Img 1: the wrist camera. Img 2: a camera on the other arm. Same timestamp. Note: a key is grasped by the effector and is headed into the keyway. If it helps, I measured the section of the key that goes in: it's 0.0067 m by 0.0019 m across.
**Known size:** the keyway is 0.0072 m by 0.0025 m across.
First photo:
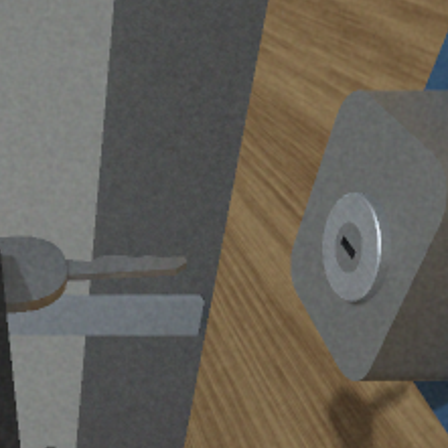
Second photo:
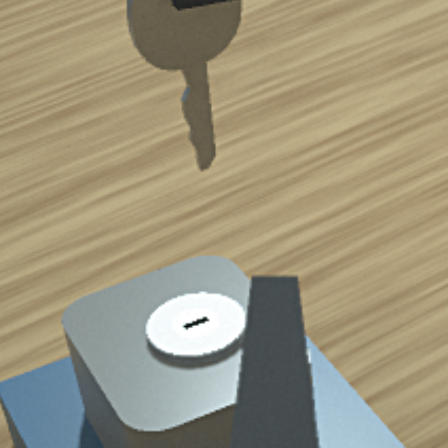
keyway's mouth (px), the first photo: (348, 247)
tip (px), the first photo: (185, 262)
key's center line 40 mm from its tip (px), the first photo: (16, 272)
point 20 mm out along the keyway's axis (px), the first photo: (267, 247)
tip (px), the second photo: (203, 167)
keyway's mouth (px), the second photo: (195, 323)
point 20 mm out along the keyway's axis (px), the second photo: (185, 260)
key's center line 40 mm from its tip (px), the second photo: (185, 14)
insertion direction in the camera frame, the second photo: [0.09, 0.74, 0.67]
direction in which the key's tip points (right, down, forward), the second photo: [0.05, 0.69, 0.72]
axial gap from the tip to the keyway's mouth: 42.8 mm
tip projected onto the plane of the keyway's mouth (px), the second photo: (223, 307)
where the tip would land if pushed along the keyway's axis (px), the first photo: (366, 263)
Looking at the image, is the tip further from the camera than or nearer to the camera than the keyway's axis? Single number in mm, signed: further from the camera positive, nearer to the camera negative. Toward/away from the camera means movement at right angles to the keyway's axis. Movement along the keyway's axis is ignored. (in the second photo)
4.8
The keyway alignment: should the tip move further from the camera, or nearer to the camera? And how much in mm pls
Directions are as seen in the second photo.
nearer, 4.8 mm
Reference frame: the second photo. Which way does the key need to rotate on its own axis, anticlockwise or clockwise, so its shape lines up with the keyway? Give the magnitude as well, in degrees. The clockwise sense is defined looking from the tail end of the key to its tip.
0°
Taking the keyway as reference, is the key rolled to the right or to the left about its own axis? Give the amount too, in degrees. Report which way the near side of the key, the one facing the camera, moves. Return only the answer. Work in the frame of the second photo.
0°
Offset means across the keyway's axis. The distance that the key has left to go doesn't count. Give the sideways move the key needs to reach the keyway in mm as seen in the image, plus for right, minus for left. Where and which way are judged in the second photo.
-7.9 mm
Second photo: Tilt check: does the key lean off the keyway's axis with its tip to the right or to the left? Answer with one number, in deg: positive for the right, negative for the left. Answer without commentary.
-1
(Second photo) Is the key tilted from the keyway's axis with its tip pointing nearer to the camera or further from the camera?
further
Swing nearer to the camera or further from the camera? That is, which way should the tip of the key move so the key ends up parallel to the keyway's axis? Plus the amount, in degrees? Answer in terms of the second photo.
nearer, 4°
